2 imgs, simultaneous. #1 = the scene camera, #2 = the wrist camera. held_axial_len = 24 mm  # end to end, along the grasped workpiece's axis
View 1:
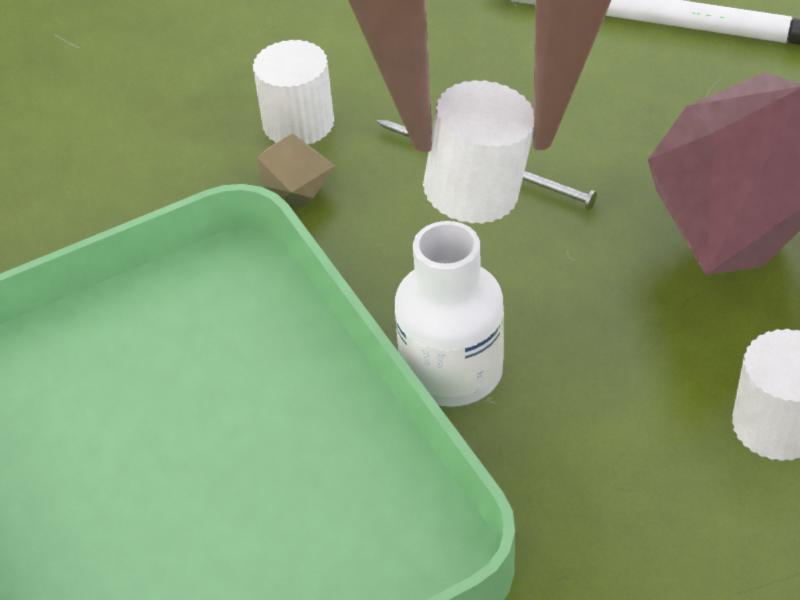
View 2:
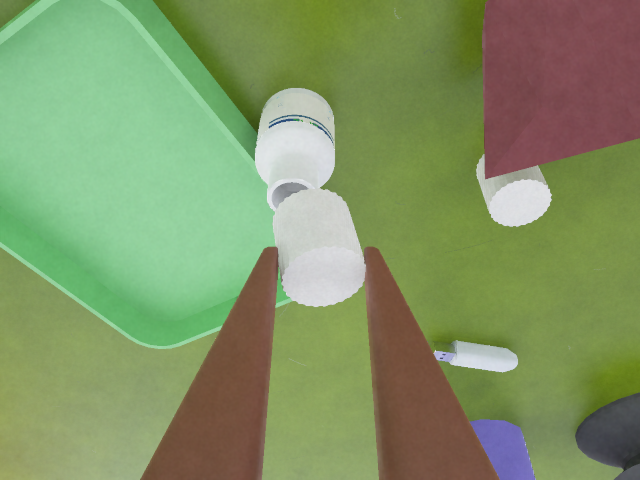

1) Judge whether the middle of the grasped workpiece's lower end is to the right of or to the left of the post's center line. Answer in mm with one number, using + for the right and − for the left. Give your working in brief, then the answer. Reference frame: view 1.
Leading end at (470, 189), post at (446, 243)
Gap along the axis ≈ 14.3 mm
Pushed straight on, it lands at (471, 231)
Its miss has a component of 25.6 px to the right
Scale that way ≈ 4.08 px/mm
Offset = 25.6 / 4.08 = 6.3 mm
Answer: 6.3
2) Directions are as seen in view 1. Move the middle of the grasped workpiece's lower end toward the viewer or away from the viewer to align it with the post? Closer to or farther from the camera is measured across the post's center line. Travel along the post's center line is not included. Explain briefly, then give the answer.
View 1: leading end at (470, 189), post at (446, 243)
View 2: leading end at (311, 219), post at (292, 199)
Let g be the gap along the axis, d the offset away from view 1's camera, and s the offset to the right in view 1
s ≈ 6.3 mm
In view 1 it looks 12.7 mm out along the axis: 0.7 g + 0.71 d - 0.01 s = 12.7
In view 2 it looks 5.5 mm out along the axis: 0.63 g - 0.77 d - 0.09 s = 5.5
Solving: g = 14.3 mm, d = 3.8 mm
Answer: toward
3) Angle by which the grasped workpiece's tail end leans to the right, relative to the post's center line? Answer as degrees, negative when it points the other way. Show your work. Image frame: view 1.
Leading end at (470, 189)
20 mm back along its center line: (483, 126)
If it were straight, that would be at (469, 125)
The difference has a component of 14.4 px to the right
At about 4.39 px/mm, that's 14.4 / 4.39 = 3.3 mm
Its tail end leans asin(3.3 / 20) = 9° that way, so its leading end points to the left
Answer: 9
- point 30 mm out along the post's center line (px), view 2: (288, 267)
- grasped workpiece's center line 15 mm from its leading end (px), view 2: (319, 254)
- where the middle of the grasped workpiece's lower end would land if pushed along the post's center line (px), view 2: (311, 189)
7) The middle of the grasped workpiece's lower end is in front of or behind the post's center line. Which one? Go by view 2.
in front
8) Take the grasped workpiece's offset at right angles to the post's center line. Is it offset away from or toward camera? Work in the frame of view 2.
Toward
